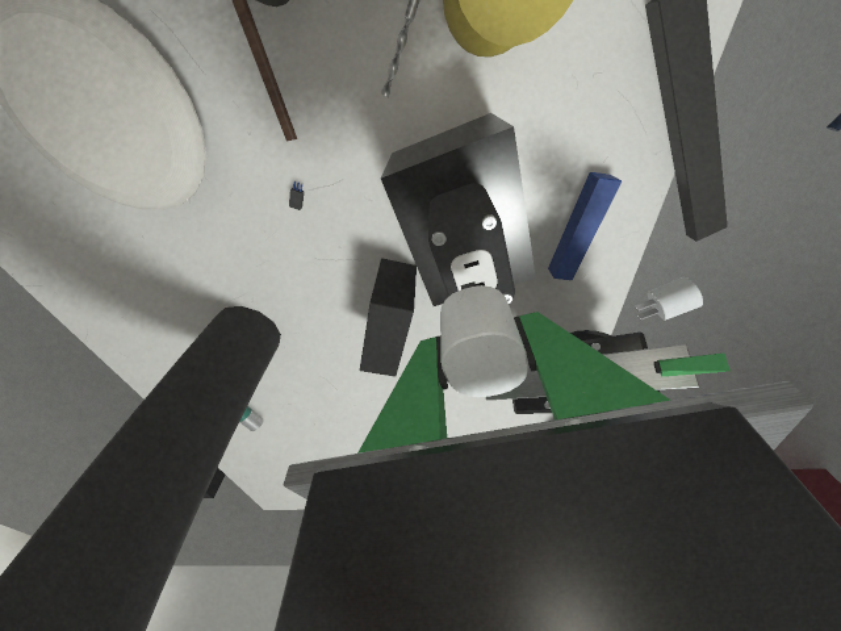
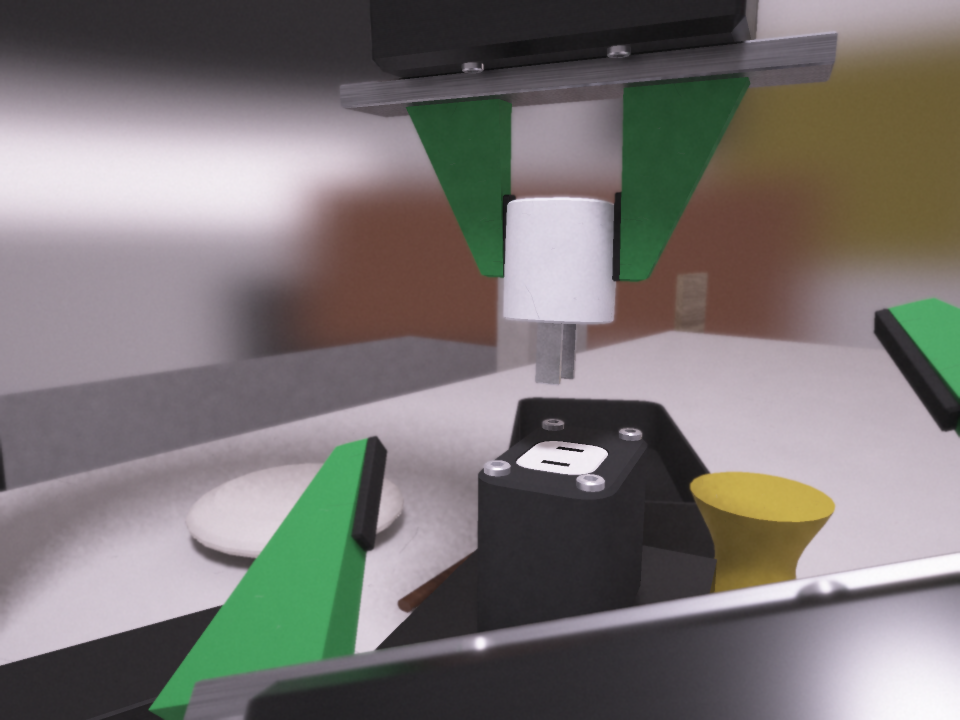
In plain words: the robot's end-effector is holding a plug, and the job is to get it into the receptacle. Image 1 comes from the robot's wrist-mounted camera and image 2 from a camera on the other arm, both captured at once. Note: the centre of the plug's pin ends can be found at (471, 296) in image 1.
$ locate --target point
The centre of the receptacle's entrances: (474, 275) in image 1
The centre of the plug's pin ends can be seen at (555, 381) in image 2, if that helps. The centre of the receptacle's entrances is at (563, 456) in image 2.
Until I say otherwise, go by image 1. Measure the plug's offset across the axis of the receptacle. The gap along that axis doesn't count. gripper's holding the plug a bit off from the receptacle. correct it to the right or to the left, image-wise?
to the right
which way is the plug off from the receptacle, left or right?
left
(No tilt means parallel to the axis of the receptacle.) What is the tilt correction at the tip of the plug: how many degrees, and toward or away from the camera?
3.7° toward the camera
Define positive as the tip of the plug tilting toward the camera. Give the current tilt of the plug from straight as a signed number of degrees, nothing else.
-3.7
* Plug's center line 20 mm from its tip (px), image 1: (476, 322)
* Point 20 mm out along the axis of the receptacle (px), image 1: (480, 298)
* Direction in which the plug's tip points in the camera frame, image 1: [0.04, -0.57, 0.82]
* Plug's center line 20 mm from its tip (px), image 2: (559, 304)
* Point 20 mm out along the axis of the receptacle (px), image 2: (565, 381)
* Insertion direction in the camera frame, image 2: [-0.01, 0.99, 0.16]
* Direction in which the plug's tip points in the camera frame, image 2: [-0.04, 0.99, 0.11]
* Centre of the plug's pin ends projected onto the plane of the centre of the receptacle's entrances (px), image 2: (553, 452)
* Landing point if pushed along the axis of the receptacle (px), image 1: (467, 274)
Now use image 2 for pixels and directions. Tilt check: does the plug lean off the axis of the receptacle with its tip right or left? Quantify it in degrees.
1.1° left
